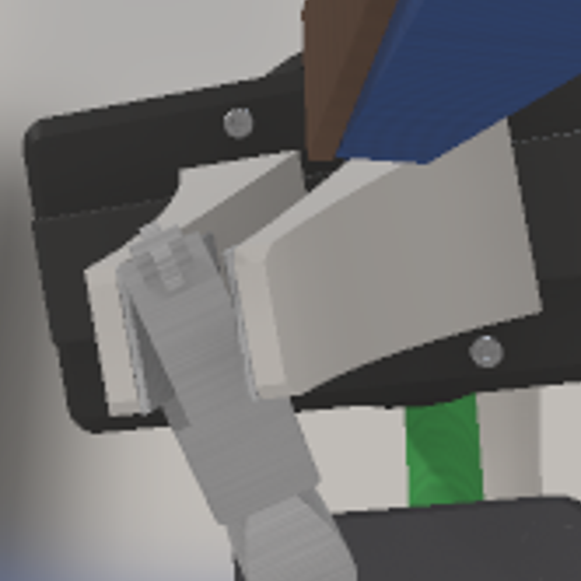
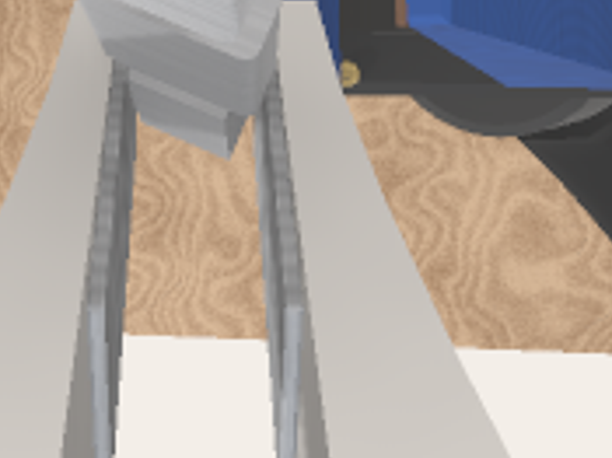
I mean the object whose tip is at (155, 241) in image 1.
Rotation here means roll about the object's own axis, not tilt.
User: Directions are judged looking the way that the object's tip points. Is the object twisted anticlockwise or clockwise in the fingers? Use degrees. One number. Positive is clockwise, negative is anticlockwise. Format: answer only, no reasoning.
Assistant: 24
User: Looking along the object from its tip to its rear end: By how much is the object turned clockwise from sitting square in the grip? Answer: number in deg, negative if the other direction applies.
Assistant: -24
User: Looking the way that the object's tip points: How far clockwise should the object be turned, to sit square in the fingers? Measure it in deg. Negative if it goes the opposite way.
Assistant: -24
